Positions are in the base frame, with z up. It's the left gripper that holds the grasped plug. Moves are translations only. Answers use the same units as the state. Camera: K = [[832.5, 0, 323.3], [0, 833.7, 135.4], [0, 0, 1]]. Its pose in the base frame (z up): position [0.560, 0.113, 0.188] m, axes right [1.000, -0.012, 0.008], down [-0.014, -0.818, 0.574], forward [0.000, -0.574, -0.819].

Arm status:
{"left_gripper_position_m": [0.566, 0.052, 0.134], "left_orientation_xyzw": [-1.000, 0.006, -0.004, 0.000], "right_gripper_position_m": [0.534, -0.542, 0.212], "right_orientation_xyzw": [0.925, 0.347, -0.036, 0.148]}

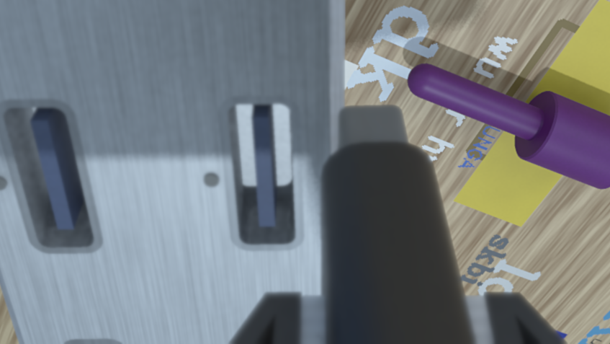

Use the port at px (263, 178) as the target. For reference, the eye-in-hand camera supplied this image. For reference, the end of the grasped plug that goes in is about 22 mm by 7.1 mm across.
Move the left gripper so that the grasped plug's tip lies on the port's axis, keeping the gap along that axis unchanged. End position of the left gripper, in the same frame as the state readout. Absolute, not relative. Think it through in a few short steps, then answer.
Now at [0.566, 0.052, 0.134]
Move by [-0.013, -0.005, 0.000]
x: 0.566 - 0.013 = 0.553
y: 0.052 - 0.005 = 0.047
z: 0.134 + 0.000 = 0.134
=> [0.553, 0.047, 0.134]
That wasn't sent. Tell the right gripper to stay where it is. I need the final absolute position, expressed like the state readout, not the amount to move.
[0.534, -0.542, 0.212]
